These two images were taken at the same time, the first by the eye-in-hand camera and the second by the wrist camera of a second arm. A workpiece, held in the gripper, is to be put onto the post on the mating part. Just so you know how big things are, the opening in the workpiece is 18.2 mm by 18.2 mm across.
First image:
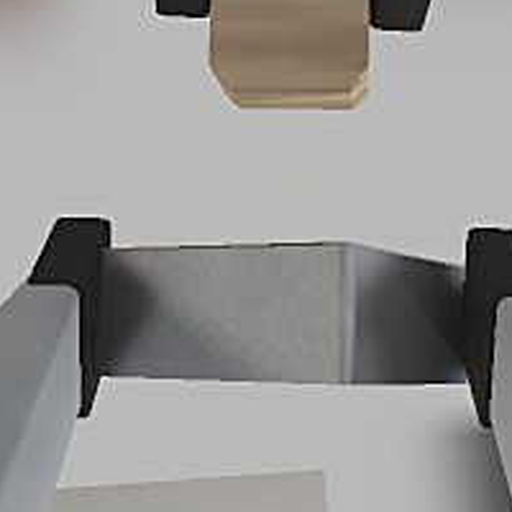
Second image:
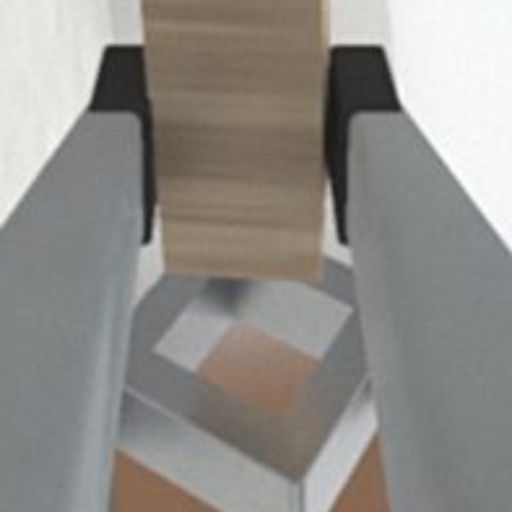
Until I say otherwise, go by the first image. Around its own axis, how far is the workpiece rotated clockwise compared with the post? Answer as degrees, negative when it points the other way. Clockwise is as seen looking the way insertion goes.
-26
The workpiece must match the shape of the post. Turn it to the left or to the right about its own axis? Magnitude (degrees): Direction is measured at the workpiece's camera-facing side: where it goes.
26° right
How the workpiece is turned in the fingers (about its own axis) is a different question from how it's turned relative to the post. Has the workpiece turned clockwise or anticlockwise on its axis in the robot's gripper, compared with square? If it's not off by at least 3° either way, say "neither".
anticlockwise
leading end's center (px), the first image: (289, 257)
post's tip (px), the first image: (292, 98)
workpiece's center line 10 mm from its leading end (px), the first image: (287, 351)
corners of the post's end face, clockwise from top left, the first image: (228, 86), (350, 87), (352, 109), (240, 108)
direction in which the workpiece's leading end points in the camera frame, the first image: [0.02, -0.96, 0.29]
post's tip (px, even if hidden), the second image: (250, 229)
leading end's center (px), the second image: (254, 328)
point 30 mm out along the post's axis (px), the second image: (256, 394)
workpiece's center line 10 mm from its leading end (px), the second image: (256, 382)
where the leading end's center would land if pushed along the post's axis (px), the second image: (250, 227)
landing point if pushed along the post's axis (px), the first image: (292, 99)
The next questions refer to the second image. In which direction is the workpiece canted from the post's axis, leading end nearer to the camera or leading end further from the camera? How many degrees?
1° further
